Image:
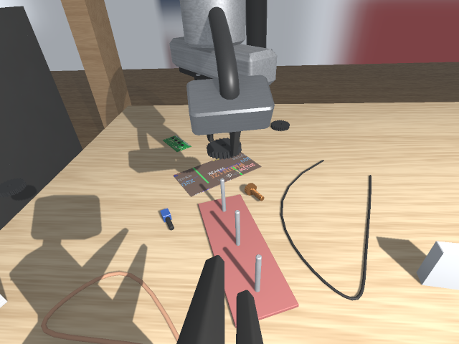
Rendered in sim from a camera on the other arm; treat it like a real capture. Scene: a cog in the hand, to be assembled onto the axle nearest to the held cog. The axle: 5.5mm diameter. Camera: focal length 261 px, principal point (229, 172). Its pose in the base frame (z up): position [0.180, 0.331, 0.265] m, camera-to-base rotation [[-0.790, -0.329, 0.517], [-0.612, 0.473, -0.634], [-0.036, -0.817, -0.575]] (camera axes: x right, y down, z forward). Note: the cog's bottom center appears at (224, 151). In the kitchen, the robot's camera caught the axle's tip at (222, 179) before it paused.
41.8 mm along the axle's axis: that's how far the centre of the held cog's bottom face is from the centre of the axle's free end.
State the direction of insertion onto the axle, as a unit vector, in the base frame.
[0.00, 0.00, -1.00]

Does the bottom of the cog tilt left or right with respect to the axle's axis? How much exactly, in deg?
right, 3 deg

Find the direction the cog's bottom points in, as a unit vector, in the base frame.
[-0.08, 0.02, -1.00]

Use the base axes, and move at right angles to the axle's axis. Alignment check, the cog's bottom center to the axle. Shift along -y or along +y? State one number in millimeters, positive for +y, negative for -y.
3.9

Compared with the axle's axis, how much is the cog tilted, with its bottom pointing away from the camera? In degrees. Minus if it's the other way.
-4

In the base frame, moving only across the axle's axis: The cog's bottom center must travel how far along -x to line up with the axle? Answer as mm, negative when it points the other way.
-3.3
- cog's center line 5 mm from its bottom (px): (224, 147)
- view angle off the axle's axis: 53 deg
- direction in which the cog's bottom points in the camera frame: [0.08, 0.85, 0.52]
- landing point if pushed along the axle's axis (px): (225, 178)
